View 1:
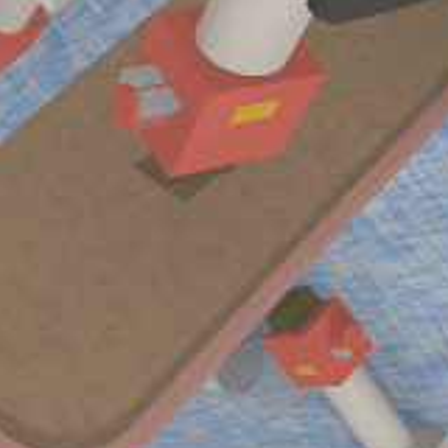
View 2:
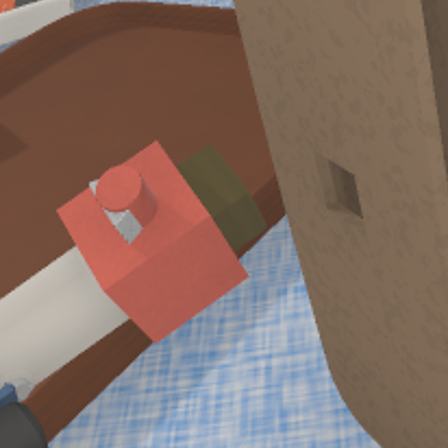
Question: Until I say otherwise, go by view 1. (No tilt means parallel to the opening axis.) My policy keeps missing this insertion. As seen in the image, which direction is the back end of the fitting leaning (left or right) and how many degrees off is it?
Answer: Right, 13 degrees
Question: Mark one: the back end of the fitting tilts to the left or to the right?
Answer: right
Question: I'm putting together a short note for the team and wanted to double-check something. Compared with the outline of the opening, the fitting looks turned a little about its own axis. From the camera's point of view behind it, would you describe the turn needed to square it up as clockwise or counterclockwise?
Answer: Counterclockwise
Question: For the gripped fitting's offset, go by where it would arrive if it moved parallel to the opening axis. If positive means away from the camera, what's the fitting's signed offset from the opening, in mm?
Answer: -6.6 mm
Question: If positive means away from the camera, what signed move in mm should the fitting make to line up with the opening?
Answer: +6.6 mm
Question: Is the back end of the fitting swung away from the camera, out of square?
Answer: Yes
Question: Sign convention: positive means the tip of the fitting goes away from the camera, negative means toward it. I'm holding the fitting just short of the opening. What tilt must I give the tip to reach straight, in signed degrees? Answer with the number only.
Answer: 8
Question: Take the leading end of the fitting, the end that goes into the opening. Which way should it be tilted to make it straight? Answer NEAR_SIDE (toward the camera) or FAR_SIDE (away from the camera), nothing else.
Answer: FAR_SIDE
